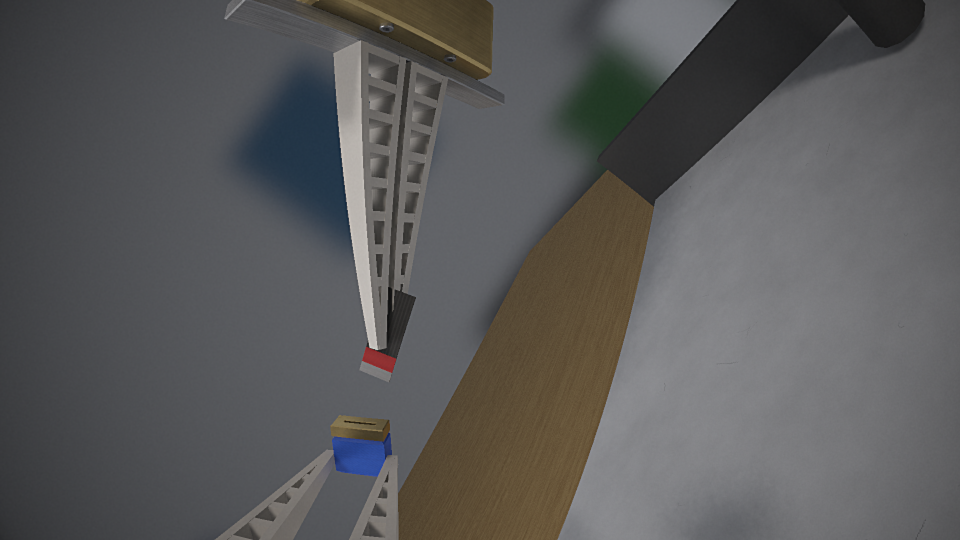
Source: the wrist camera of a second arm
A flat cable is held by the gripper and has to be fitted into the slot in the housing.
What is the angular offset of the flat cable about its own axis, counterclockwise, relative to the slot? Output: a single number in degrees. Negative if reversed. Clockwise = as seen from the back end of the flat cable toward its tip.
-3

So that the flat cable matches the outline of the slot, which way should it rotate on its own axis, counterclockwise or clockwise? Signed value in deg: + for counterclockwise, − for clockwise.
3

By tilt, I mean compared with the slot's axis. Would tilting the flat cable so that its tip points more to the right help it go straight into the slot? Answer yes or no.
yes

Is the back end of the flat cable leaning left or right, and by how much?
Right, 18°

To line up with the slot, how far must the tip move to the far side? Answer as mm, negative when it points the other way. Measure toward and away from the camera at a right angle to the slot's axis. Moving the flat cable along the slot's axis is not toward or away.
9

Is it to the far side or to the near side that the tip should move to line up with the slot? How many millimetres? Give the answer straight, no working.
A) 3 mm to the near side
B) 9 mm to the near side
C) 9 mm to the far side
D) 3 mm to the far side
C

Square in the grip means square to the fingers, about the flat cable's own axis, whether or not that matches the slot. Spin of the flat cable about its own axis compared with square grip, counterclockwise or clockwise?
counterclockwise

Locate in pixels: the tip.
x=374, y=376

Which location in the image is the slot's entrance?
x=359, y=422

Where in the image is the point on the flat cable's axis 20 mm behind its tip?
x=388, y=328

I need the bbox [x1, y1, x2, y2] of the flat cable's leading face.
[359, 369, 389, 382]

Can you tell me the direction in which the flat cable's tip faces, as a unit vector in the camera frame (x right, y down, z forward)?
[-0.33, 0.94, 0.09]

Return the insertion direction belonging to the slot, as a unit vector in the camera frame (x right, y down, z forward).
[-0.01, 1.00, 0.10]

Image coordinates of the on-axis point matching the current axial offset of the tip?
x=355, y=369

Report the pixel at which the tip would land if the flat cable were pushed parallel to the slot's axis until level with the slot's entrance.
x=378, y=430

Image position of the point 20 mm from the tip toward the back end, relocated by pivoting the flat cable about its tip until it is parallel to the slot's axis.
x=371, y=325

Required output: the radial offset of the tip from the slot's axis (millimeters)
11
